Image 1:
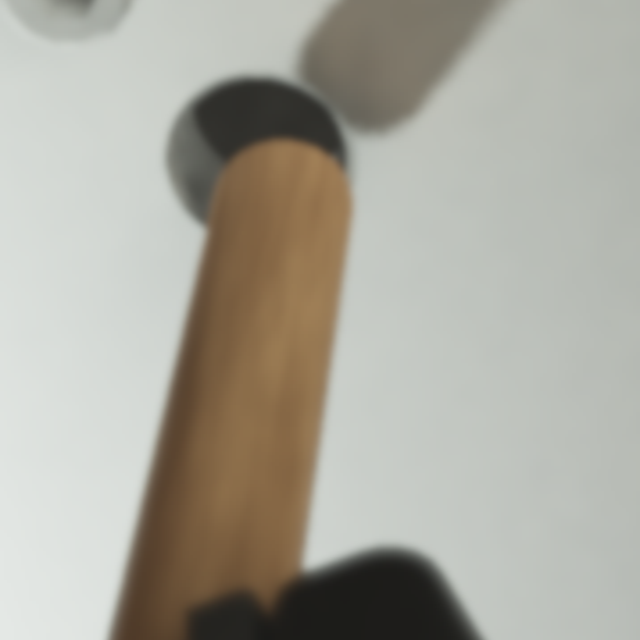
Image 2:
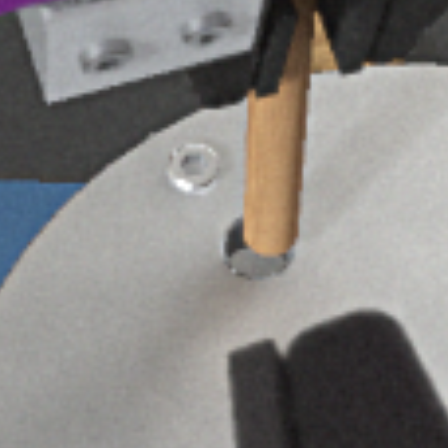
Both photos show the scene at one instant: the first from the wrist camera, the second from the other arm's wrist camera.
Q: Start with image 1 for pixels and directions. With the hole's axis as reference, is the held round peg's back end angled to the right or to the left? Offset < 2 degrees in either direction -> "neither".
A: neither
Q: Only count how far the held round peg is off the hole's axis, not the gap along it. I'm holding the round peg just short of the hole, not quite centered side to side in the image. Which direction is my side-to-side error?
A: Rightward.
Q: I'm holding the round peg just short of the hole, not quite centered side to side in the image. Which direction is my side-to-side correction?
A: Leftward.
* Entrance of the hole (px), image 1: (260, 160)
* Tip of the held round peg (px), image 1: (284, 204)
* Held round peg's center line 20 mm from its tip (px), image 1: (245, 405)
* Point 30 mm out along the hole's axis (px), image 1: (195, 465)
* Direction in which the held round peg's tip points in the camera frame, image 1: [0.01, -0.40, 0.92]
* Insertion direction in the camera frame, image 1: [0.01, -0.40, 0.92]
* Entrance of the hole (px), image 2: (258, 246)
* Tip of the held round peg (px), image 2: (270, 232)
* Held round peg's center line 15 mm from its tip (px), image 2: (274, 166)
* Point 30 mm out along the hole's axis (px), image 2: (264, 112)
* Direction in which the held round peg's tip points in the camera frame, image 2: [-0.02, 0.52, 0.85]
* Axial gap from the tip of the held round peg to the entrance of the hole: 4 mm
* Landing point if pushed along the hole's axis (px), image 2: (269, 249)
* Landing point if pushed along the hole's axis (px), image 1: (291, 167)
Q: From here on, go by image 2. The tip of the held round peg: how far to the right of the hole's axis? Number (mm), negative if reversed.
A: 1
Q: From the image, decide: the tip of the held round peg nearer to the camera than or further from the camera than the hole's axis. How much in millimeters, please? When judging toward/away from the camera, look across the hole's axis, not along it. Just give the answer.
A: 0 mm
